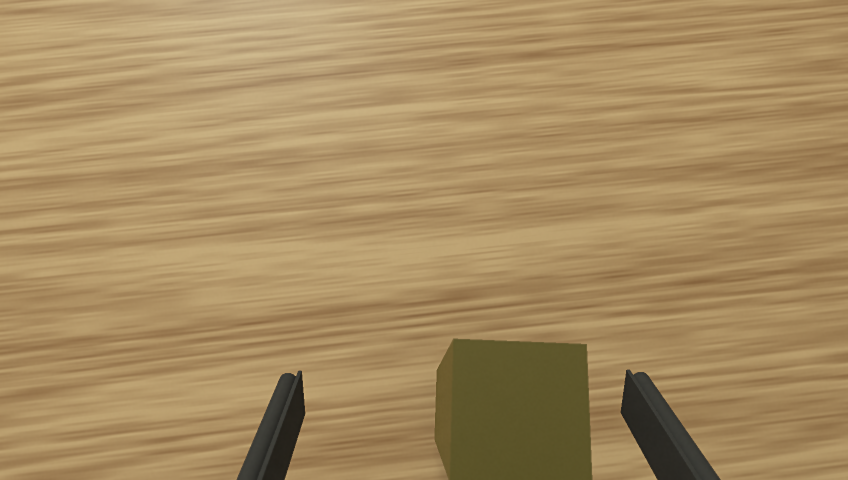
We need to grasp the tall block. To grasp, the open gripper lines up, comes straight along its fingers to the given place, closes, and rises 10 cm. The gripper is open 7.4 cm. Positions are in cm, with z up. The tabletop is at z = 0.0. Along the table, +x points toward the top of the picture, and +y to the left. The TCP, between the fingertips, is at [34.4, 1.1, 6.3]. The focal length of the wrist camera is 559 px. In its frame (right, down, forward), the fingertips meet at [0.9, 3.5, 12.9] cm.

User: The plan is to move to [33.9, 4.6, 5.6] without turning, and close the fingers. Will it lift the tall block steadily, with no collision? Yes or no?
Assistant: No

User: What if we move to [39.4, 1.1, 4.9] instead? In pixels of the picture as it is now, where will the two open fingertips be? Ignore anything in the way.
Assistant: [324, 208] and [588, 207]

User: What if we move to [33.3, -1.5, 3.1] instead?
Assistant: [414, 434] and [676, 433]

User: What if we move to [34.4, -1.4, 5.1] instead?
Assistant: [412, 392] and [706, 391]
